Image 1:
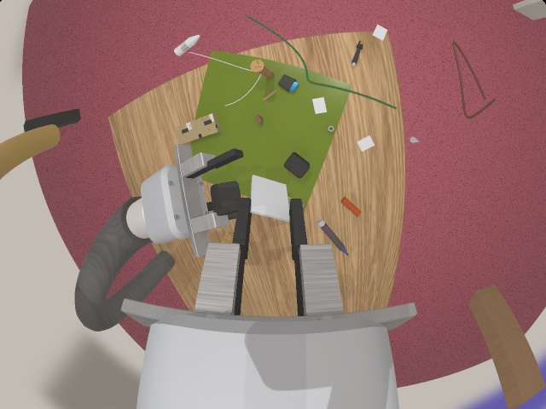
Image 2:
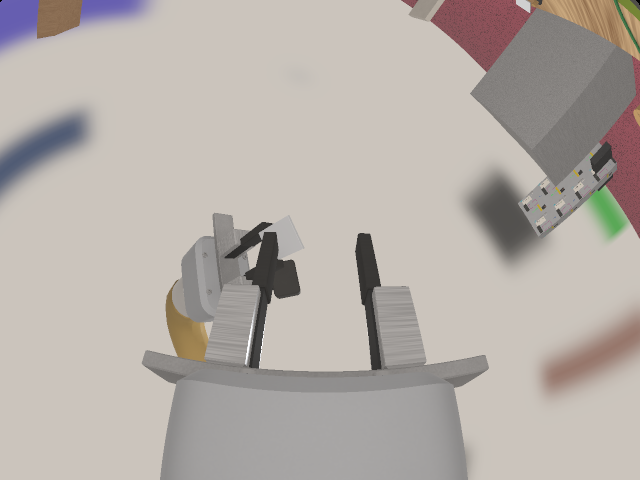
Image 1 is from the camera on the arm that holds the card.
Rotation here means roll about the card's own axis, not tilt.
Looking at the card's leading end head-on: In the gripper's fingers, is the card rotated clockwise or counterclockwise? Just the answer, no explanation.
counterclockwise
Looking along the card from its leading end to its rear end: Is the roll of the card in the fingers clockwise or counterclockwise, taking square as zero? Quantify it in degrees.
22° counterclockwise
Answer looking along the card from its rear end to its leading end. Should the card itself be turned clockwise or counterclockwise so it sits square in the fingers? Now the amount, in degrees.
22° counterclockwise
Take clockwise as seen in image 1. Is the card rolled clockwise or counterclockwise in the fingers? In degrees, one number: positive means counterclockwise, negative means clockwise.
-22
